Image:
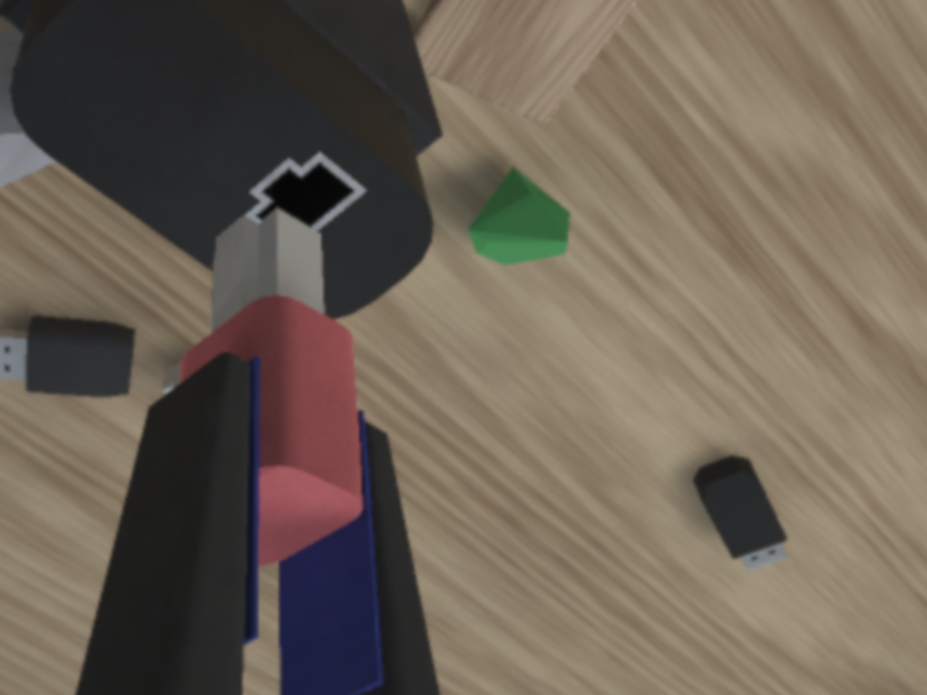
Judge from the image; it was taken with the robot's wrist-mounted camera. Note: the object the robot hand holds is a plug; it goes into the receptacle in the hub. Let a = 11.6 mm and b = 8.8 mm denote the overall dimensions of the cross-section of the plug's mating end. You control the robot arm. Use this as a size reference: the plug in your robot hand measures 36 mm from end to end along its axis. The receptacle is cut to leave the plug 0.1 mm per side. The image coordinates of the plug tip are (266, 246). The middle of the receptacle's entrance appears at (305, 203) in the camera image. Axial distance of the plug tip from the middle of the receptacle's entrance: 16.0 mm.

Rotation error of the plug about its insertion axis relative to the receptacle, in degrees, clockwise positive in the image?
-5
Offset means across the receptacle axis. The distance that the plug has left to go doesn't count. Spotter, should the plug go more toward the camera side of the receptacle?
No
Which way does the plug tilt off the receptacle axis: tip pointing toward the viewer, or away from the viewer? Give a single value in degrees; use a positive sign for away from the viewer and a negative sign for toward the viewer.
-9
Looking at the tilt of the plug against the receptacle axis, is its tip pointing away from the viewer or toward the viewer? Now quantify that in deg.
toward, 9°
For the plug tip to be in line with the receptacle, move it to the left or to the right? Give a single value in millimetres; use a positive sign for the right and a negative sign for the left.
5
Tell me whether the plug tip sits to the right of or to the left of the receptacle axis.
left
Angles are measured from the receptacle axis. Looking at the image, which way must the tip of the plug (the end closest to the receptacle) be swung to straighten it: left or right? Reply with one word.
left
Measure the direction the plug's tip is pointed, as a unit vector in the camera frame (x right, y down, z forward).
[0.00, -0.72, 0.69]
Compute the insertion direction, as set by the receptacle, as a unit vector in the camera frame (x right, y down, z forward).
[-0.04, -0.61, 0.79]
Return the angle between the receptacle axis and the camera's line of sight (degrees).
37°
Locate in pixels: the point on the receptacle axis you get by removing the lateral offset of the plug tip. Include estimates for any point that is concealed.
(314, 282)
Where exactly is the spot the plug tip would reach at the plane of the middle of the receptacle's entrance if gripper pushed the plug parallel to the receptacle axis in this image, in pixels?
(261, 167)
